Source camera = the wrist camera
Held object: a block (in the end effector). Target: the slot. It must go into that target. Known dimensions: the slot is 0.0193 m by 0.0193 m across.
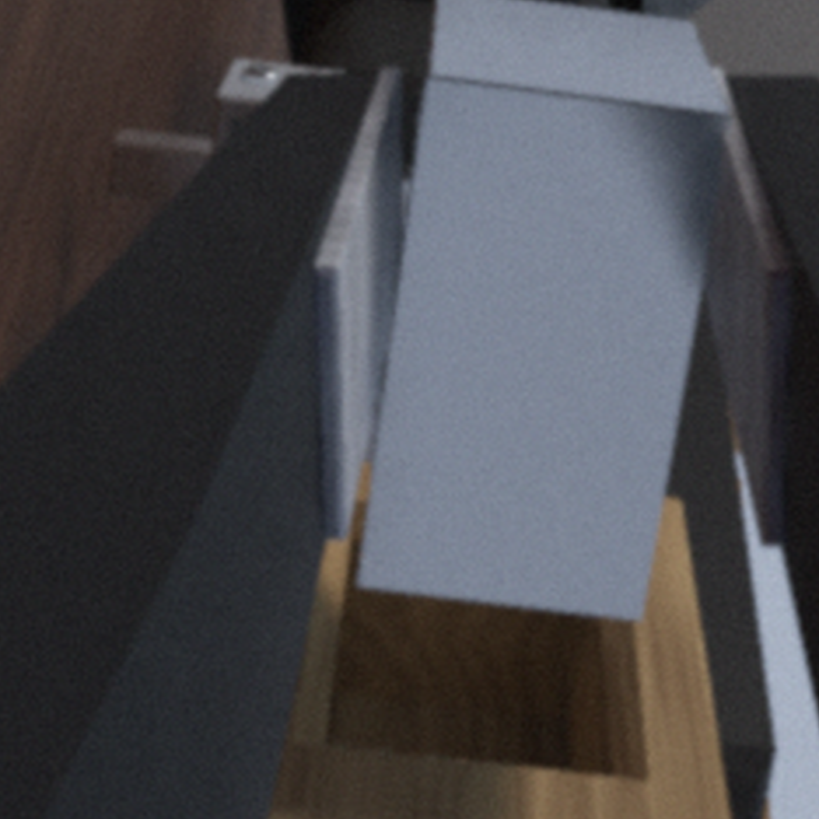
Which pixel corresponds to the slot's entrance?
(475, 626)

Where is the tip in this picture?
(498, 518)

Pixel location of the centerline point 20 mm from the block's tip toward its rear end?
(539, 255)

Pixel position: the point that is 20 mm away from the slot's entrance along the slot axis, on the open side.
(513, 388)

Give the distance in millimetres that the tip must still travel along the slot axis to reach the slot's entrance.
9 mm

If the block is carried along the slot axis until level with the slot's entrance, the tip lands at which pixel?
(480, 626)

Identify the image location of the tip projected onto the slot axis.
(492, 518)

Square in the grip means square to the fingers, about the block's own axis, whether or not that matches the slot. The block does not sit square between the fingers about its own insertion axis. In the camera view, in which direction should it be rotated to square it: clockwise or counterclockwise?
Clockwise

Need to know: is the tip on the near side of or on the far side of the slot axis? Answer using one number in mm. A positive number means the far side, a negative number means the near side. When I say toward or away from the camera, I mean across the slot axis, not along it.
0

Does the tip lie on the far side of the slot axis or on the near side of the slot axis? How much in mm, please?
0 mm

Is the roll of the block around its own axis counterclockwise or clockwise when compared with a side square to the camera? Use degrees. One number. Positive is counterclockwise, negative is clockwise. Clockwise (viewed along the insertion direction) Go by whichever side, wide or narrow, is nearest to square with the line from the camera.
6

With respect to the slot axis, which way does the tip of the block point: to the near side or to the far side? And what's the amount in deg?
5° to the near side
